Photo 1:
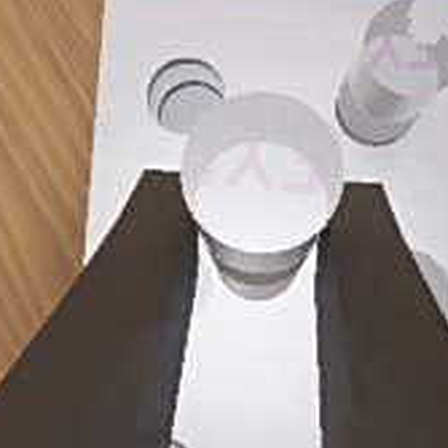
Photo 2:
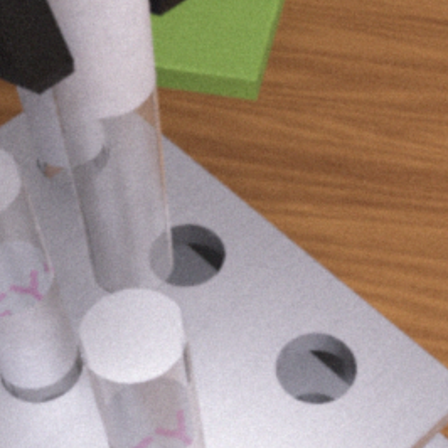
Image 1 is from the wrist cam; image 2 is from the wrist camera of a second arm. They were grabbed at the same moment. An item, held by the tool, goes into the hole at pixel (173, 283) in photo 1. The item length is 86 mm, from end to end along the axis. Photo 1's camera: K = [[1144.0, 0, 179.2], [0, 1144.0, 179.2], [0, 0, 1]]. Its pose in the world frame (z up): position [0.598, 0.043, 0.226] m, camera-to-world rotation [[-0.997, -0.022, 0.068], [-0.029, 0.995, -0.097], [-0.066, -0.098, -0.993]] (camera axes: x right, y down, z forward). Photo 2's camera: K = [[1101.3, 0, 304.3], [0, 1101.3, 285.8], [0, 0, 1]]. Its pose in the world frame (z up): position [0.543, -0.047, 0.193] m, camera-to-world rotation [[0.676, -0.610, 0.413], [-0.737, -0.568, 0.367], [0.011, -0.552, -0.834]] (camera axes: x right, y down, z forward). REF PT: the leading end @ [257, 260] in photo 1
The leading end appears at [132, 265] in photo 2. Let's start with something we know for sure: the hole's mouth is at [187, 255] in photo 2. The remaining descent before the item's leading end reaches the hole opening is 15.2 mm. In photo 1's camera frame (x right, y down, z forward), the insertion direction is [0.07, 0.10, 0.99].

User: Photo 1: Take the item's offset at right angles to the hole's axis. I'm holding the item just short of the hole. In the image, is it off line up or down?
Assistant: up
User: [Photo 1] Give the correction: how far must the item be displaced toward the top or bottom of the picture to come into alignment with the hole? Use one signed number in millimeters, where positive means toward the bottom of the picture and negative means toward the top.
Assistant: +3.5 mm
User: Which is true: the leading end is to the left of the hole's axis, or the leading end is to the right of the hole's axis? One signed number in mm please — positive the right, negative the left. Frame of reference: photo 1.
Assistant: 14.0
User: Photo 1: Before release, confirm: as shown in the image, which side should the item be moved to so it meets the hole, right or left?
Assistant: Left
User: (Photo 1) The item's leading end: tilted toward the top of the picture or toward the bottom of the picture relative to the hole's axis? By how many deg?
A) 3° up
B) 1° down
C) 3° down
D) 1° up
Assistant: C
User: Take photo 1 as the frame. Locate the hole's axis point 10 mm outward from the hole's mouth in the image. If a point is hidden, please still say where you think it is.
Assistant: [168, 283]
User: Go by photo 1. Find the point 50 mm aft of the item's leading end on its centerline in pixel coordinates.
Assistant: [259, 223]
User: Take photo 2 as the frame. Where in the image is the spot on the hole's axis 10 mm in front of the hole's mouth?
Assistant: [182, 220]
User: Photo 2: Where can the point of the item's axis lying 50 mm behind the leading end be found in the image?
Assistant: [96, 37]
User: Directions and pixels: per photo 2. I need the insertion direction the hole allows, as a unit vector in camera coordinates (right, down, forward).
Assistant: [-0.01, 0.55, 0.83]
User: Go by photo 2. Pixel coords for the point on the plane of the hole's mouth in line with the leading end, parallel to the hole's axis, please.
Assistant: [143, 317]
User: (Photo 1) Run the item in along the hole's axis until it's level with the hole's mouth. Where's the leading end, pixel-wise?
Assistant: [257, 262]
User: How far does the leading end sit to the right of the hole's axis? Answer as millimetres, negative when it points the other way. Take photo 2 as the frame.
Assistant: -9.1
